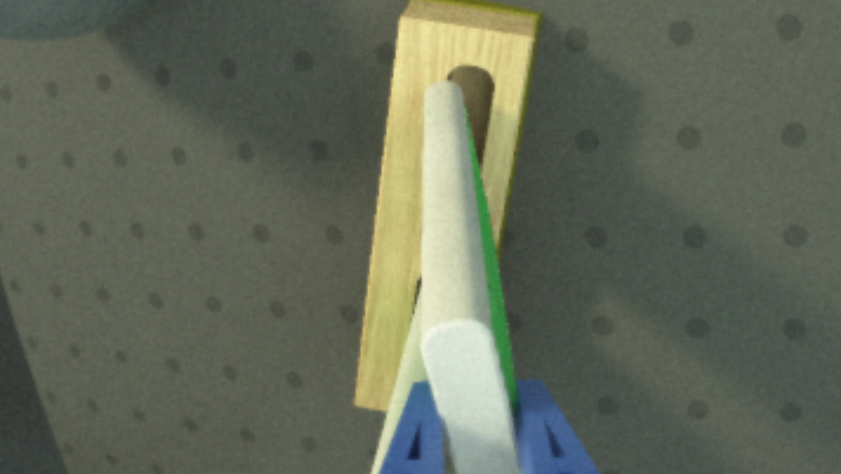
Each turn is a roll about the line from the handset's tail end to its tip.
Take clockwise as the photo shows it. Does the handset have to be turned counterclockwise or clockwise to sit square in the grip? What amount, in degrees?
14 degrees clockwise
